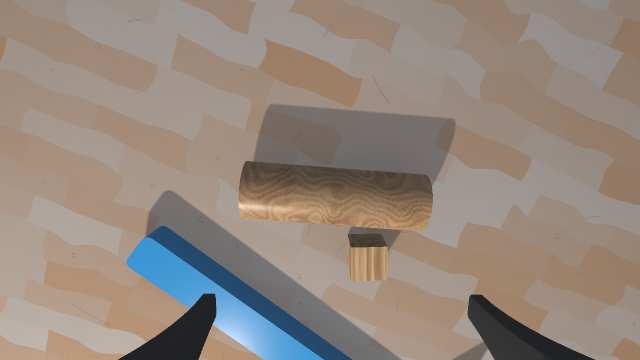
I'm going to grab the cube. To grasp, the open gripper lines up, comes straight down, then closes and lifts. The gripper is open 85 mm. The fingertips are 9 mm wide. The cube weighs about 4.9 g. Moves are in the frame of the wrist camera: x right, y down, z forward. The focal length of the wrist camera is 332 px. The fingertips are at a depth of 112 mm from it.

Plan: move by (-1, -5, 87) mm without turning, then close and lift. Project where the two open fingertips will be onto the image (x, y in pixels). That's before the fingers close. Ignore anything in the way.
(259, 240) and (401, 241)

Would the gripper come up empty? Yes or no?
No

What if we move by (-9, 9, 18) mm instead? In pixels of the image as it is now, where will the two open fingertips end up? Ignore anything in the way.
(207, 311) and (426, 312)

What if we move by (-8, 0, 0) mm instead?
(193, 304) and (445, 305)

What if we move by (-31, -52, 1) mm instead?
(124, 148) and (375, 151)

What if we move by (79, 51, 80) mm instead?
(396, 340) and (543, 340)
